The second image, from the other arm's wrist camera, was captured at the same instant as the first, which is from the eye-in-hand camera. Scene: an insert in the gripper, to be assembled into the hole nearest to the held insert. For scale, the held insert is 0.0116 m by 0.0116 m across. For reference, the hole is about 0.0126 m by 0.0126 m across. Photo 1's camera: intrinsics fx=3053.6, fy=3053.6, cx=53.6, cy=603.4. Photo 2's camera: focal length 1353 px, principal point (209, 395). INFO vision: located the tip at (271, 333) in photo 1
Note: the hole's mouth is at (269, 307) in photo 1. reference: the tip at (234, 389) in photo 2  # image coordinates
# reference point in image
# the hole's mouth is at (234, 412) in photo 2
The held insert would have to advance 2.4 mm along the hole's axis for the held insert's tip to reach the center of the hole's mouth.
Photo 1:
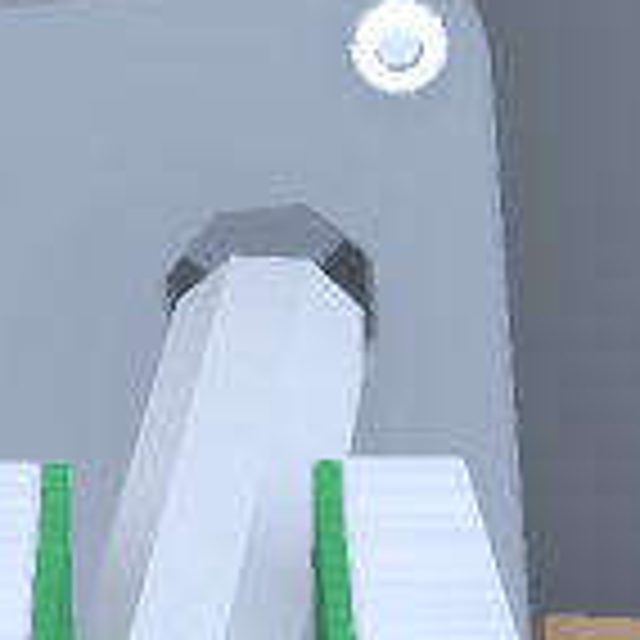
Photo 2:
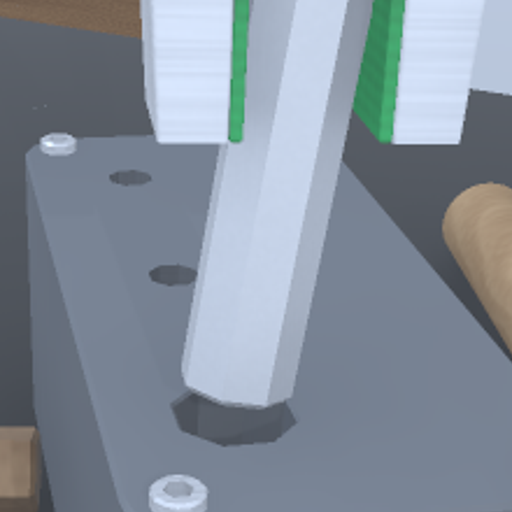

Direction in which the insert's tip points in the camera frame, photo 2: [-0.17, 0.92, 0.36]
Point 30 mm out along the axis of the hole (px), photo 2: (248, 148)
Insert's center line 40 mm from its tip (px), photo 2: (306, 13)
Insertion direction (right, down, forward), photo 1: [0.03, -0.46, 0.89]
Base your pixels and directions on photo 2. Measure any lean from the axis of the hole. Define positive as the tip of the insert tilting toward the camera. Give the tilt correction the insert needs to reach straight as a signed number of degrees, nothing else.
-9
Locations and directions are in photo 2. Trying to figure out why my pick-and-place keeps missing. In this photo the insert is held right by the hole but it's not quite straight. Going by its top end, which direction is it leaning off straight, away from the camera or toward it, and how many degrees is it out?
Away from the camera, 9°
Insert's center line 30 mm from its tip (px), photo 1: (207, 608)
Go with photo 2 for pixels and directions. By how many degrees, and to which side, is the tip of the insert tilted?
7° to the left
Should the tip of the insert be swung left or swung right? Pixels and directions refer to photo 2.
It should be swung right.
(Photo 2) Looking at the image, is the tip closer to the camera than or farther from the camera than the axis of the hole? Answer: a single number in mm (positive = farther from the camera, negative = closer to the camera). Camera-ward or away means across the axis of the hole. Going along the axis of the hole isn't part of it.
0.7
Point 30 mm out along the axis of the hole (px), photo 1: (288, 515)
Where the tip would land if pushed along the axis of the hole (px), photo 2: (233, 408)
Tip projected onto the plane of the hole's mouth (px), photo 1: (270, 318)
